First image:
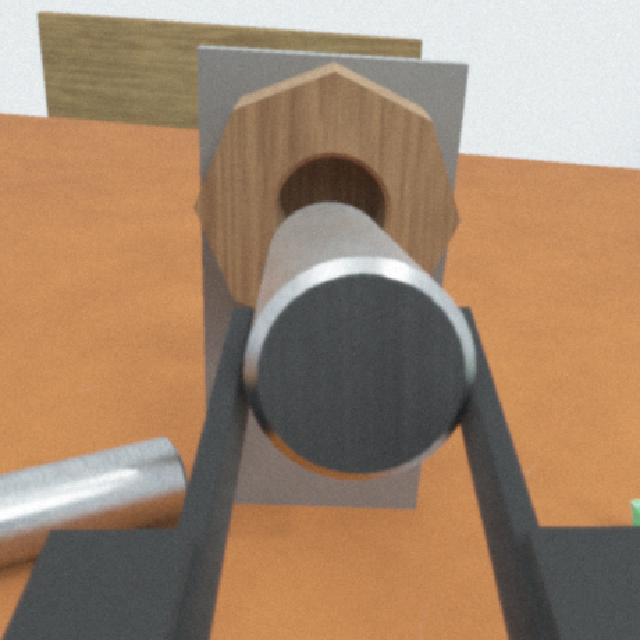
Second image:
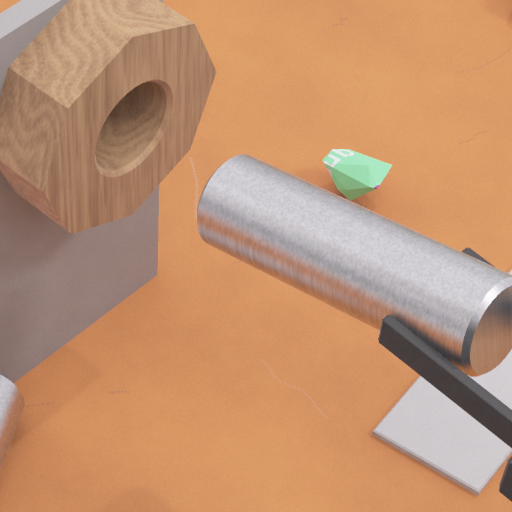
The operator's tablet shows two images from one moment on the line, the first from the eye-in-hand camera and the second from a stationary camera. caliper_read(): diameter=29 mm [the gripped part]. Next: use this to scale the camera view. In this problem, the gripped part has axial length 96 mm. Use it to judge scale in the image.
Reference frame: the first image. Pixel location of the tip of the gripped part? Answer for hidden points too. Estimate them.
[328, 264]

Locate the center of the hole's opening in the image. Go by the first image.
[331, 214]

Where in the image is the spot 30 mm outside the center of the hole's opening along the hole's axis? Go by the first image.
[332, 247]

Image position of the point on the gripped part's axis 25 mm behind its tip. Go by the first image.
[333, 281]

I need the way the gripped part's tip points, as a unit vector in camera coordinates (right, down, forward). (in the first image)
[-0.06, -0.29, 0.95]

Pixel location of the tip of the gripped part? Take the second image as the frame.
[226, 198]

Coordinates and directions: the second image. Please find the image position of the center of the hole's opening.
[134, 128]

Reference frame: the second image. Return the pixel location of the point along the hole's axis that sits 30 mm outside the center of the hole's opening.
[206, 178]

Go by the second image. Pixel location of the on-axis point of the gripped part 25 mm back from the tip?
[291, 229]

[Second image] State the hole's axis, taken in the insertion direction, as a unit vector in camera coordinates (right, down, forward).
[-0.70, -0.53, 0.48]

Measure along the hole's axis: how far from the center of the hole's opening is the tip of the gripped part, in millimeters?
39 mm

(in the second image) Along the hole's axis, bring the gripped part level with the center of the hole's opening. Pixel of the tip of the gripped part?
[132, 133]

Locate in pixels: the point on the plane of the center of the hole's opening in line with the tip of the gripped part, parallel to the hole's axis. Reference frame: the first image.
[327, 219]

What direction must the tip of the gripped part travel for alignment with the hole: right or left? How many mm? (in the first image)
1 mm right

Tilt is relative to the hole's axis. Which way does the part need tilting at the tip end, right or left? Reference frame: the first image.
Right

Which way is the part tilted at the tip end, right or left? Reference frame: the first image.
Left

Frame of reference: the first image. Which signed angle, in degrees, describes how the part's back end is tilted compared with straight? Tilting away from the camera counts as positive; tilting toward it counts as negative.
-10°

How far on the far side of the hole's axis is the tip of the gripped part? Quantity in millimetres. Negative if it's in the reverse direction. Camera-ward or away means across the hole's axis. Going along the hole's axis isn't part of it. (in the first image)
1

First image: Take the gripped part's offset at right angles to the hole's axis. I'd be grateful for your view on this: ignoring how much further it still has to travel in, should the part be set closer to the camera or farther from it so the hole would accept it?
closer

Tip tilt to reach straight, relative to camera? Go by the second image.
7° toward the camera.

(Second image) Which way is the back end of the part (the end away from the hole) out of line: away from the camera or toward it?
Toward it

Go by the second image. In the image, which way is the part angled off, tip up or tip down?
Tip down

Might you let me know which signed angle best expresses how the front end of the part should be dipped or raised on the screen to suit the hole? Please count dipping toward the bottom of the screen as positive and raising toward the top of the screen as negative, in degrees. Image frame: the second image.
-7°
